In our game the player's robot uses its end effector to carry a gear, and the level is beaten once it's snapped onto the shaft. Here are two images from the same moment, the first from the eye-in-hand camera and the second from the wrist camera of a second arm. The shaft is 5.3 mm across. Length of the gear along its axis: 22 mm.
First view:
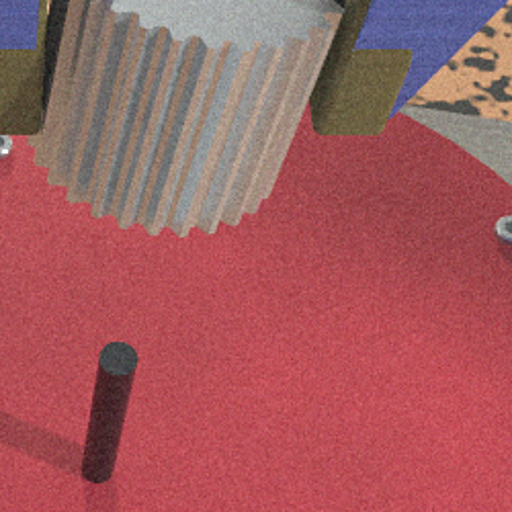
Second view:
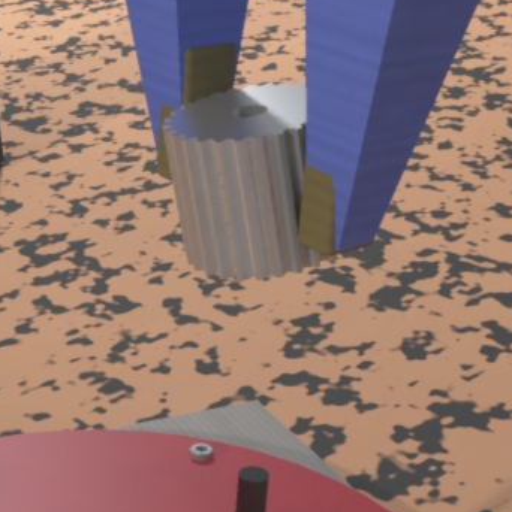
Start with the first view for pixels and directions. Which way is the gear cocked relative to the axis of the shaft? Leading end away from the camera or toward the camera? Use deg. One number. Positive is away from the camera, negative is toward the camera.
-12
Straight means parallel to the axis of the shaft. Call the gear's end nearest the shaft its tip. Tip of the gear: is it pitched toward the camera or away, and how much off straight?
Toward, 12°
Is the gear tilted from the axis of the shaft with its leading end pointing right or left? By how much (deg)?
left, 5°
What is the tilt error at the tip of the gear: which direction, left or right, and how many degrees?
Left, 5°
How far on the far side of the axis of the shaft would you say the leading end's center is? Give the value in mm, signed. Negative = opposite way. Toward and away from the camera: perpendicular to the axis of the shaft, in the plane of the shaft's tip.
1.3
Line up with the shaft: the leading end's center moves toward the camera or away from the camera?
toward
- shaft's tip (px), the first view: (118, 358)
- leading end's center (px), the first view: (152, 145)
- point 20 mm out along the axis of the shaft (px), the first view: (134, 276)
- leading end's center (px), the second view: (269, 243)
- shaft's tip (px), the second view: (253, 473)
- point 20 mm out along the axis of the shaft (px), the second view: (263, 369)
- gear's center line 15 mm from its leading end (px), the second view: (256, 154)
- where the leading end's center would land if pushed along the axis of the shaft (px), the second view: (249, 477)
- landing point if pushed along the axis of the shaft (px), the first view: (114, 349)
